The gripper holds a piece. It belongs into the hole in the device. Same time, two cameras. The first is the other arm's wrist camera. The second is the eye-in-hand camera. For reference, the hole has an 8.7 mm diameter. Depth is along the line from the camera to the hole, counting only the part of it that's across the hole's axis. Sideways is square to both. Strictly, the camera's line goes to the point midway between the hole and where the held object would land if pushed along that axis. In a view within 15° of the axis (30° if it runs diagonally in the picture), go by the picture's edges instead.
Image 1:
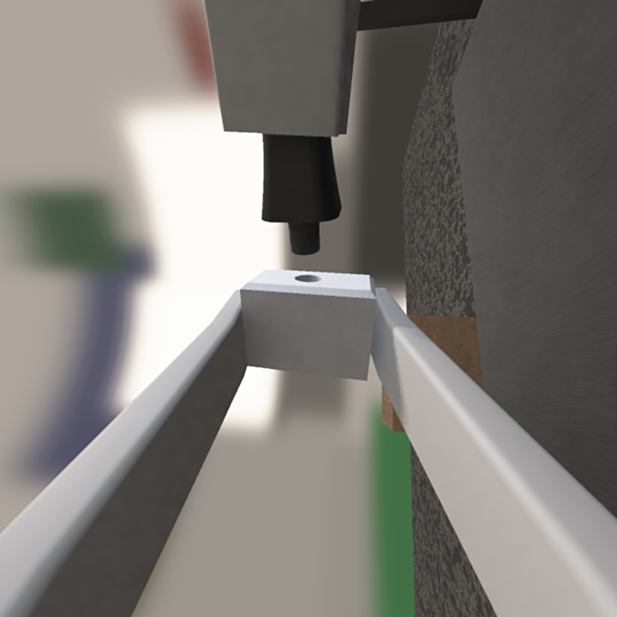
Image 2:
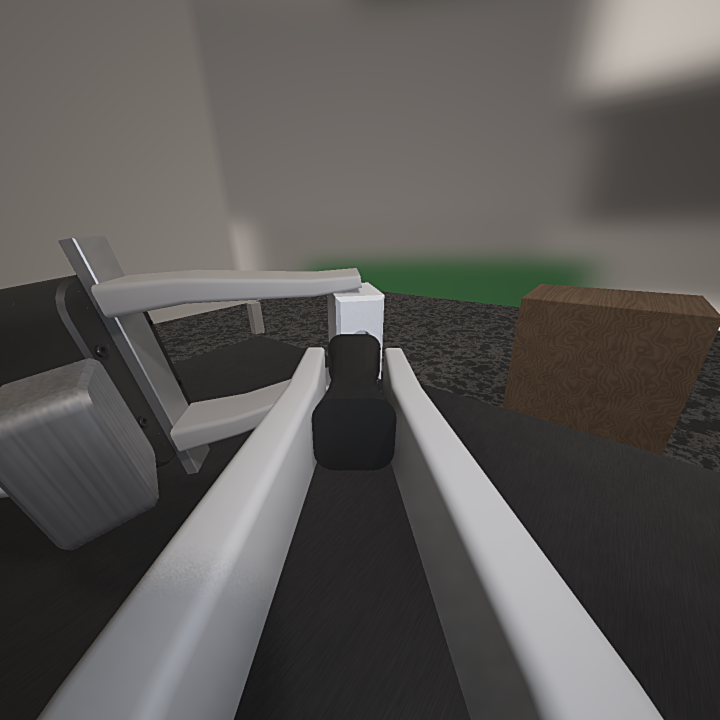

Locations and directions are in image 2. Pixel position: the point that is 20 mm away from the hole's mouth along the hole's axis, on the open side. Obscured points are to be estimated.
(374,360)

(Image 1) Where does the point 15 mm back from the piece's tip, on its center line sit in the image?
(301,191)

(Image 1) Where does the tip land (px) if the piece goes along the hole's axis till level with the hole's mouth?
(305,282)

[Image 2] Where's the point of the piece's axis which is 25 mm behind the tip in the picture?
(354,378)

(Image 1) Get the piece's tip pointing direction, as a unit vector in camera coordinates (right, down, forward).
[0.06, 0.83, 0.55]

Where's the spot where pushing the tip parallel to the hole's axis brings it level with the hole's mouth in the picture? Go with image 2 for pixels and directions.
(349,341)

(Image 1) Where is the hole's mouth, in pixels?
(308,278)

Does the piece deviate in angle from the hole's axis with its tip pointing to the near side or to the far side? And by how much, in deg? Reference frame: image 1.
12 deg to the far side

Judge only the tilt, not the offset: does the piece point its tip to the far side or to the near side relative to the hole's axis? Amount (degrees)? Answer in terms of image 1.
12 deg to the far side

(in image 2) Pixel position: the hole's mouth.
(361,340)

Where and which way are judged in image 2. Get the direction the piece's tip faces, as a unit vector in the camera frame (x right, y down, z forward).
[-0.02, -0.38, 0.92]

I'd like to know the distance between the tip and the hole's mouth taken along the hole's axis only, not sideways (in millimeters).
9.3

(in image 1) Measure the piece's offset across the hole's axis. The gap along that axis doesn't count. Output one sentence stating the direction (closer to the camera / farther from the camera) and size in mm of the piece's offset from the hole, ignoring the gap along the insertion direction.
The piece is 4.8 mm closer to the camera.

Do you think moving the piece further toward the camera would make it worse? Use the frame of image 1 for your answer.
Yes

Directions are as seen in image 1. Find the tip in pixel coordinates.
(305,249)

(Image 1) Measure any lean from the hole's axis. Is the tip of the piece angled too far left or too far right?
Too far right

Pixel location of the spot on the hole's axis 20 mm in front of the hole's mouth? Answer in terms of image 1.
(309,208)

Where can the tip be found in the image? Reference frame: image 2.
(354,349)

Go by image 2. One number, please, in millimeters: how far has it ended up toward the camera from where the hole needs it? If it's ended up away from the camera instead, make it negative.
+2.5 mm
